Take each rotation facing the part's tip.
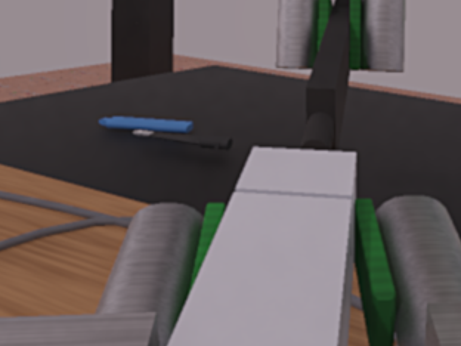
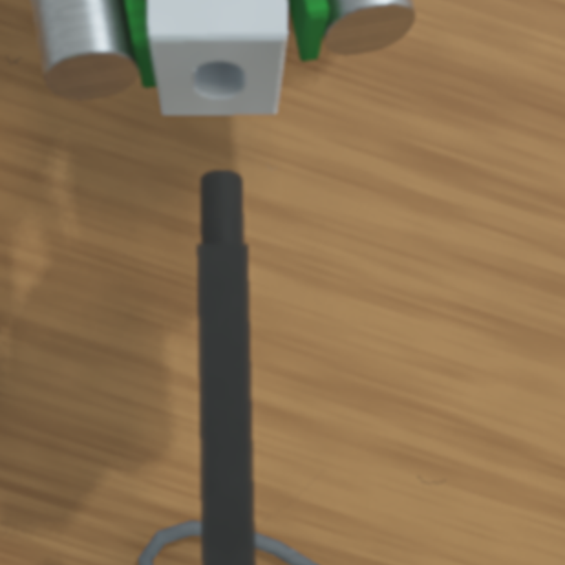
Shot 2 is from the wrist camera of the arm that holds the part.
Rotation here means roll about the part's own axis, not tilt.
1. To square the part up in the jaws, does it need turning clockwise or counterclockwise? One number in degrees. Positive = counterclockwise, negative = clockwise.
0
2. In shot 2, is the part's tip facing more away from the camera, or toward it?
Away
